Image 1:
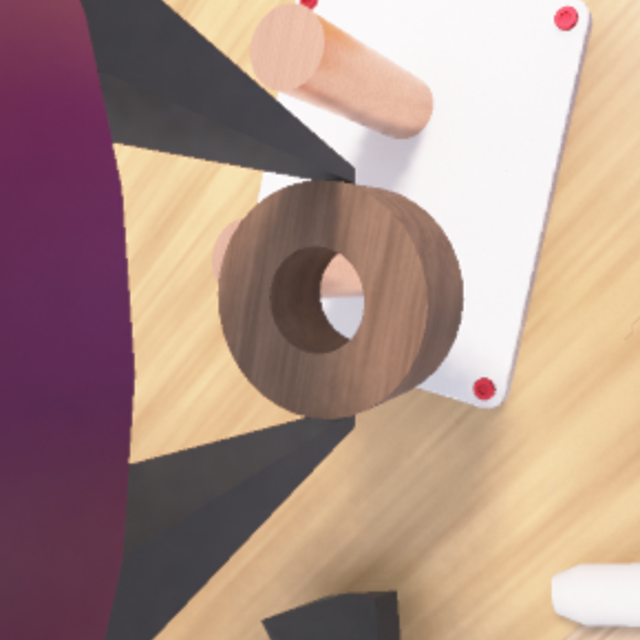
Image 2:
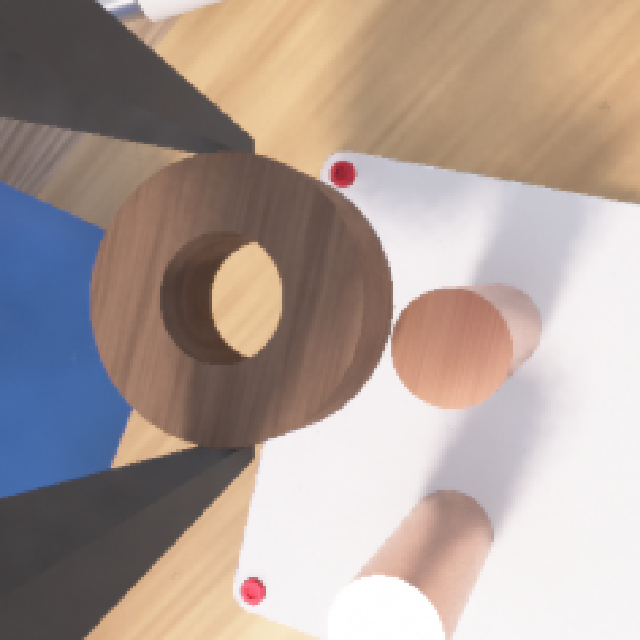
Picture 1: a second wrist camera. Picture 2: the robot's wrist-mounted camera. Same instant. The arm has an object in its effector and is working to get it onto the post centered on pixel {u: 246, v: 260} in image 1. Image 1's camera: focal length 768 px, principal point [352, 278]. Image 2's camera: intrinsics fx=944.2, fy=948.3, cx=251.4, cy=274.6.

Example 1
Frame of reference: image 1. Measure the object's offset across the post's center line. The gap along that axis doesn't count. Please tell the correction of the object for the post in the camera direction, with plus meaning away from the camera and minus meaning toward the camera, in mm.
+29.5 mm

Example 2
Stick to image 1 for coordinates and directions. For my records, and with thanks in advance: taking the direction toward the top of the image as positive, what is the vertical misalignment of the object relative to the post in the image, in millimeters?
-6.9 mm

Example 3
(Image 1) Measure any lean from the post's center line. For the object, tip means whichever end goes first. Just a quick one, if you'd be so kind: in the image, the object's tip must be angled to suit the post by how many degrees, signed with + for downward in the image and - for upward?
+2°
